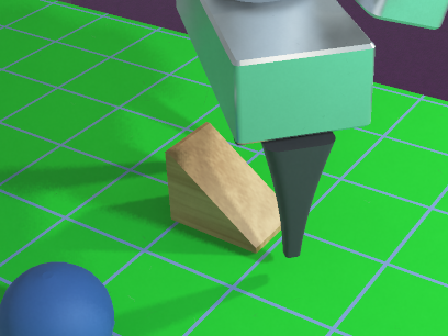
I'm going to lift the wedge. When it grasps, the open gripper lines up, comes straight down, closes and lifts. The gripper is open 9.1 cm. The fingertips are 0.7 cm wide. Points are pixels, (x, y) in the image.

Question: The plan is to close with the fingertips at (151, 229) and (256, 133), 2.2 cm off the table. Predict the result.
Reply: It's held firmly, and lifts cleanly.
